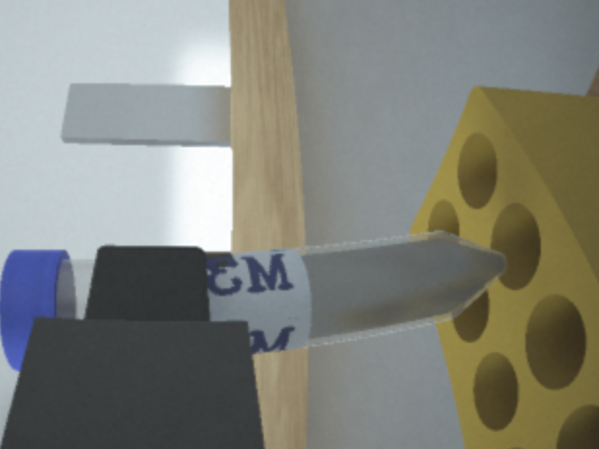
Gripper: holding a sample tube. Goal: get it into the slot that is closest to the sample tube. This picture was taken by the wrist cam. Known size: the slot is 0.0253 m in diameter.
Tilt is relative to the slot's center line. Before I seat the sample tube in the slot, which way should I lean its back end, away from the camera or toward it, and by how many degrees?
Away from the camera, by 5 degrees.
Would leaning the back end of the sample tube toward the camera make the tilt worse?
Yes
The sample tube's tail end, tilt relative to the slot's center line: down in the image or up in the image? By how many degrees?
5° down
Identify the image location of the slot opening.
(514, 246)
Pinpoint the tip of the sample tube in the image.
(500, 263)
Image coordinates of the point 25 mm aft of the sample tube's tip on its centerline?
(430, 277)
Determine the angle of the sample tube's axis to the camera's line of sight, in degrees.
49
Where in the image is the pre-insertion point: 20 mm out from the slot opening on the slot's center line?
(459, 251)
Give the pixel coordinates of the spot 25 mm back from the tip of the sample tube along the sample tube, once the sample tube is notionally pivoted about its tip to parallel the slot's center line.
(426, 269)
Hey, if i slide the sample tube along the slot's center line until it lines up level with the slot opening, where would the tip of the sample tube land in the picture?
(519, 261)
